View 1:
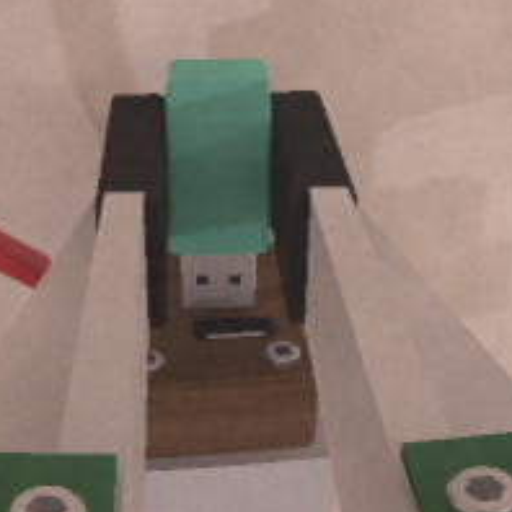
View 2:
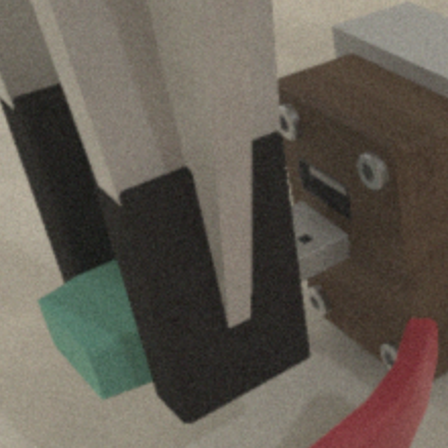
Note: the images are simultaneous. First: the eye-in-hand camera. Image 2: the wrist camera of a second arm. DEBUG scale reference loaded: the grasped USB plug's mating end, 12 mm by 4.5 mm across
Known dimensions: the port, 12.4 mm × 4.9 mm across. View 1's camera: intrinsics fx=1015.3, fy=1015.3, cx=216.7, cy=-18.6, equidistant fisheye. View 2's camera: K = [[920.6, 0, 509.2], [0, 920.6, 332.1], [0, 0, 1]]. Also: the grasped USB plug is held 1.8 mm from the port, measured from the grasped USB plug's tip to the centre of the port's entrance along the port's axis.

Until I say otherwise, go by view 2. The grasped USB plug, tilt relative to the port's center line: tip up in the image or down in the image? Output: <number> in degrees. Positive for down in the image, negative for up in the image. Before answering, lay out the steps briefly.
Tip at (326, 228)
30 mm back along its center line: (150, 311)
If it were straight, that would be at (148, 310)
The difference has a component of 2.1 px down in the image
At about 7.31 px/mm, that's 2.1 / 7.31 = 0.3 mm
Its rear end leans asin(0.3 / 30) = 1° that way, so its tip points up in the image
So: -1

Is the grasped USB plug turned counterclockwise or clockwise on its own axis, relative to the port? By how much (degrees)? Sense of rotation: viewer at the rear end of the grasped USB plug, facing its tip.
Clockwise, 5 deg

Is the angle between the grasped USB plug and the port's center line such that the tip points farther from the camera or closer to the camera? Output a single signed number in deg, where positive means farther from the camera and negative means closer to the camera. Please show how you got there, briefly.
If it were straight, the grasped USB plug would be seen about 65° from end-on
It's seen about 64° from end-on
Its rear end leans 65 - 64 = 1° closer to the camera, so its tip points farther from the camera
So: 1

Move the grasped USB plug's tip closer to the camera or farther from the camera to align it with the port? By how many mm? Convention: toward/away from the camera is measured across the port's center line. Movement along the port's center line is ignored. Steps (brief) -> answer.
View 2: tip at (326, 228), port at (323, 187)
View 1: tip at (218, 301), port at (235, 328)
Let g be the gap along the axis, d the offset away from view 2's camera, and s the offset downward in view 2
s ≈ 5.9 mm
In view 2 it looks 2.3 mm out along the axis: 0.9 g + 0.44 d - 0.01 s = 2.3
In view 1 it looks -3.0 mm across the axis (right is positive): 0.73 d - 0.69 s = -3.0
Solving: g = 1.9 mm, d = 1.5 mm
So: Closer, 1.5 mm
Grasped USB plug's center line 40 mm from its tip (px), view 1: (217, 78)
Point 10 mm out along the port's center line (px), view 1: (236, 277)
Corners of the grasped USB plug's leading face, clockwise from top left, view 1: (182, 295), (253, 293), (255, 307), (182, 309)
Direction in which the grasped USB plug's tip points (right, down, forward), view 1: [0.00, 0.97, 0.26]
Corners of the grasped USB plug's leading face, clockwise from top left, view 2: (302, 199), (349, 234), (351, 257), (305, 223)
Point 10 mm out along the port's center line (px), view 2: (268, 211)
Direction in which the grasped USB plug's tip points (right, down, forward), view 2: [0.71, -0.45, 0.54]
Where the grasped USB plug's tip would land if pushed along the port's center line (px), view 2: (336, 224)
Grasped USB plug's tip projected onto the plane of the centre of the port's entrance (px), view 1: (218, 310)
